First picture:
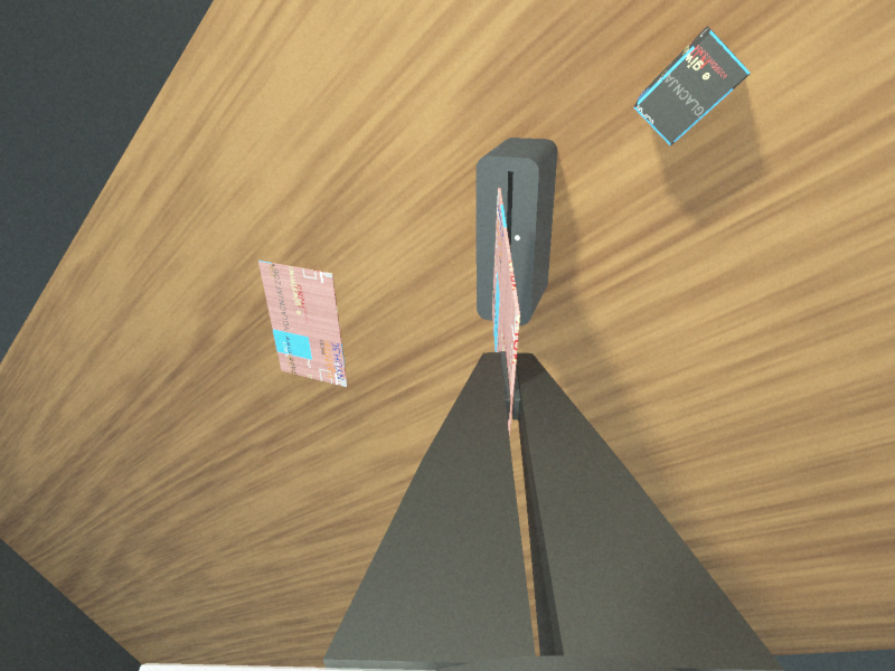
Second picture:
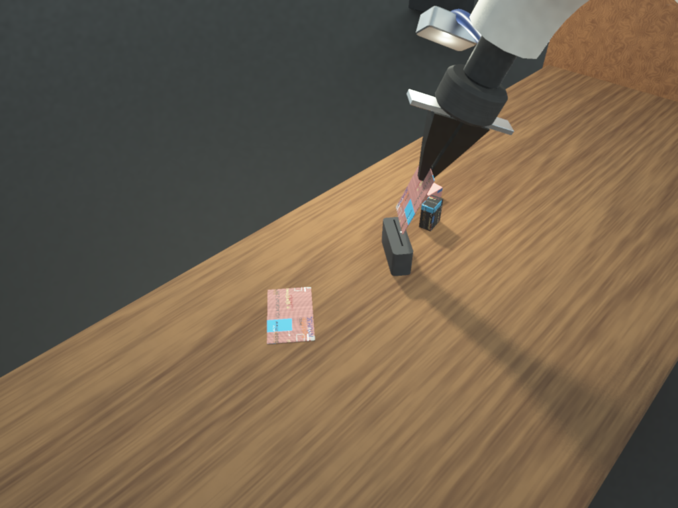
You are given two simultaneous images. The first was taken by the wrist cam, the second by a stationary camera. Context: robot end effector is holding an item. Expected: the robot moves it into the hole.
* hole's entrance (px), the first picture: (508, 236)
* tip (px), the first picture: (495, 253)
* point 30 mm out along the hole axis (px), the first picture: (487, 264)
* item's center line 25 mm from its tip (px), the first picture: (499, 285)
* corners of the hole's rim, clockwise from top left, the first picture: (508, 171), (513, 172), (509, 294), (504, 293)
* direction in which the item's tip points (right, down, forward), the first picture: [0.03, -0.58, 0.81]
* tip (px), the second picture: (399, 220)
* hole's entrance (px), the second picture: (398, 232)
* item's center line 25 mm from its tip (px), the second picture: (407, 205)
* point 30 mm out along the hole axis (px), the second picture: (399, 213)
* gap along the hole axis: 1.9 cm
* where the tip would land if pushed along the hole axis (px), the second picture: (398, 232)
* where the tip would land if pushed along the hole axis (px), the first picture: (509, 236)
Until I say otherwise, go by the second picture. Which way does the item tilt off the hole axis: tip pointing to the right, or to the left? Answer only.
left
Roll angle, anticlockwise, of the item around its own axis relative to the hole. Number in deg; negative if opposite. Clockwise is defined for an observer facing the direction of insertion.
-2.1
